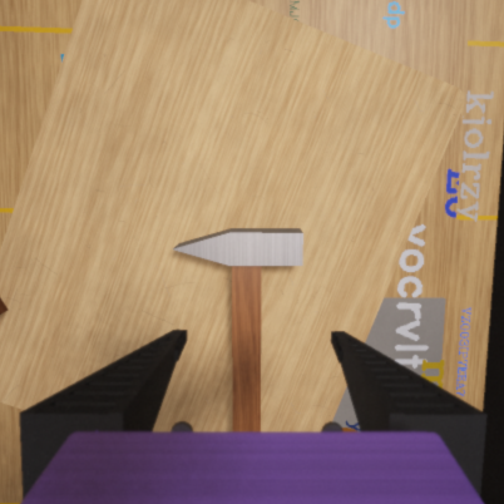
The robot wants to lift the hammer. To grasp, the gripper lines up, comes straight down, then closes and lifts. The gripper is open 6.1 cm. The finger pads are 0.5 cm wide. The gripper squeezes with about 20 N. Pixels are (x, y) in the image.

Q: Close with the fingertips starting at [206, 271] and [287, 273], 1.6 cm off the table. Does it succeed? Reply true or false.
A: true
